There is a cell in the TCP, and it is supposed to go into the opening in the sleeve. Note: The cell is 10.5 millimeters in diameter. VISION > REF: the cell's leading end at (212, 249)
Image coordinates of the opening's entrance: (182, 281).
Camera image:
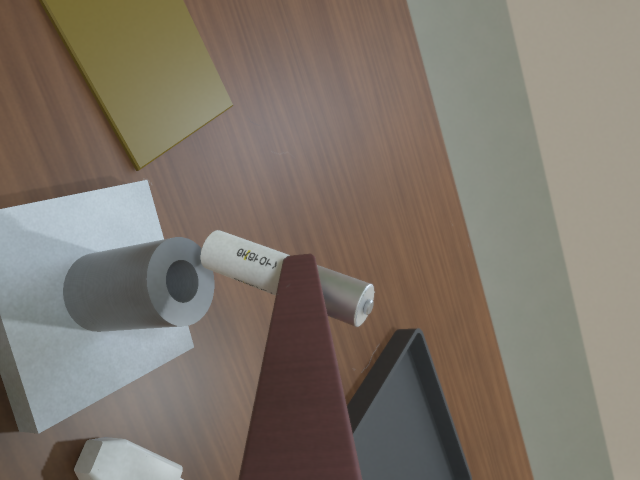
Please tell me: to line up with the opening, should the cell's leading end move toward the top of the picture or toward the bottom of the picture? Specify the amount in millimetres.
down, 7 mm
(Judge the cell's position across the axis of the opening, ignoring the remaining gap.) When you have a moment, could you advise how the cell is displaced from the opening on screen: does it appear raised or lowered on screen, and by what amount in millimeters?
Raised, 7 mm
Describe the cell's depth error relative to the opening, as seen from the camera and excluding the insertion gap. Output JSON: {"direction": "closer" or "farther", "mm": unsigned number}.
{"direction": "farther", "mm": 7}
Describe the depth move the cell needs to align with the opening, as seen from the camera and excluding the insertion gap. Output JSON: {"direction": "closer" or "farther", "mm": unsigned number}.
{"direction": "closer", "mm": 7}
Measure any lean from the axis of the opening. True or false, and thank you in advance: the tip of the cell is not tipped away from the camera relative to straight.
True
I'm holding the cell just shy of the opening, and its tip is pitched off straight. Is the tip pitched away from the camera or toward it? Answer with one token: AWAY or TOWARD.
TOWARD
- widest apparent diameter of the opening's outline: 43 px
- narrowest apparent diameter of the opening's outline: 32 px
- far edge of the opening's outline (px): (198, 278)
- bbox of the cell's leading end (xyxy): [199, 230, 223, 267]
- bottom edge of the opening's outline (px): (185, 302)
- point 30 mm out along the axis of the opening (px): (274, 269)
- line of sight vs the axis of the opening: 43 degrees
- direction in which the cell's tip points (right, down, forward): [-0.87, -0.29, 0.39]
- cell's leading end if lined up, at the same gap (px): (196, 279)
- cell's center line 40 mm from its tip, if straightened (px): (342, 227)
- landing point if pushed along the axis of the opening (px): (198, 251)
